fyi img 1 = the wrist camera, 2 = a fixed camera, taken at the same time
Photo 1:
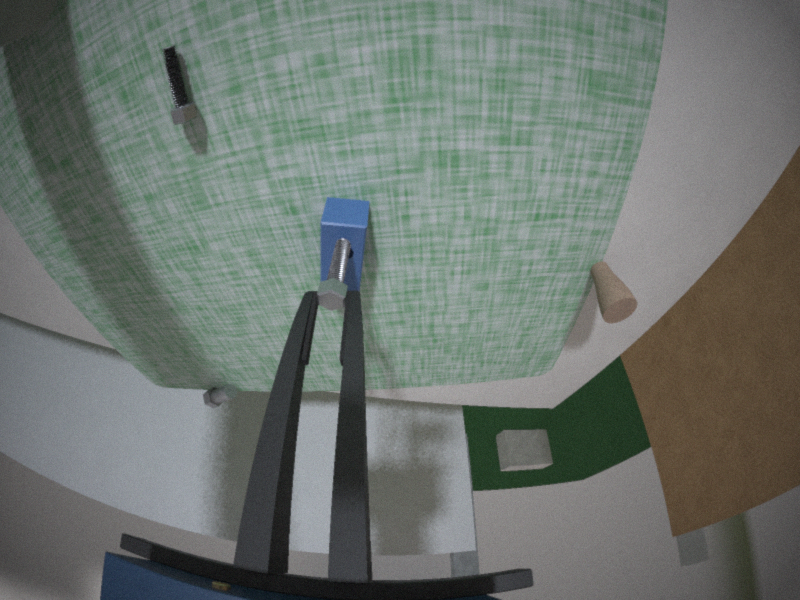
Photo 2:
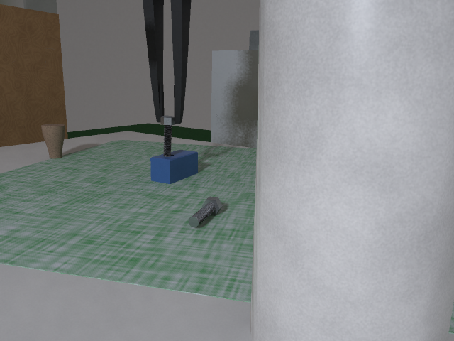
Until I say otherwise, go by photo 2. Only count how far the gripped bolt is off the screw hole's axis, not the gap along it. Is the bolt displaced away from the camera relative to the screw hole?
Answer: No

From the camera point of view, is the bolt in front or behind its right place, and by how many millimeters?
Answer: In front, 6.1 mm

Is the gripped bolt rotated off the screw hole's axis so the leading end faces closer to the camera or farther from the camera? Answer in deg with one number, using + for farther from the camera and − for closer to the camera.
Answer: +1

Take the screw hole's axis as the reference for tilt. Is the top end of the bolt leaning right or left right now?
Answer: Right

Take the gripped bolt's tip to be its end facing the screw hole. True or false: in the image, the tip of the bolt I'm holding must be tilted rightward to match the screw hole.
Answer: True

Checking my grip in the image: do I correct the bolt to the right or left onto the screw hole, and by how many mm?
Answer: Right, 2.4 mm

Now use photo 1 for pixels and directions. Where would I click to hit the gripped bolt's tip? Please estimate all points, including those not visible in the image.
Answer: (343, 243)

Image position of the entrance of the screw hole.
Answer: (345, 253)

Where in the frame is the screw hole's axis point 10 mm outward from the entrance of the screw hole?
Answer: (344, 265)

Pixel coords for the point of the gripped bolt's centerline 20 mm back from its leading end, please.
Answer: (337, 270)

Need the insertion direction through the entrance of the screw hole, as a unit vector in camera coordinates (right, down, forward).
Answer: [-0.02, -0.75, 0.66]

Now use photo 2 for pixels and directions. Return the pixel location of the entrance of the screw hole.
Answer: (169, 155)

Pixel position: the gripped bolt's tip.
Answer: (167, 156)

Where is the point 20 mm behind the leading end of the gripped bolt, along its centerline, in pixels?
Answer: (167, 136)

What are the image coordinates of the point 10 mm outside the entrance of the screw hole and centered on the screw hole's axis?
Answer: (169, 145)

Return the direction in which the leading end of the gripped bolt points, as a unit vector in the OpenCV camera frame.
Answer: [-0.07, 0.97, 0.25]

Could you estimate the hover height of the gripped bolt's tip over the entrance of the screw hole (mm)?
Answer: 0.3

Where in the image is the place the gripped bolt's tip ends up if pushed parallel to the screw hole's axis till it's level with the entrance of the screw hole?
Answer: (167, 156)

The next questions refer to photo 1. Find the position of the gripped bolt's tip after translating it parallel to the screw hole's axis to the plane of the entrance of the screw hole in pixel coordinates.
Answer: (343, 243)

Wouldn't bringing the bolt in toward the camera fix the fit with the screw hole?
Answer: No

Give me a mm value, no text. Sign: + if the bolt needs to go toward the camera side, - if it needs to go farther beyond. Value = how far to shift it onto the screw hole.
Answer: -6.3
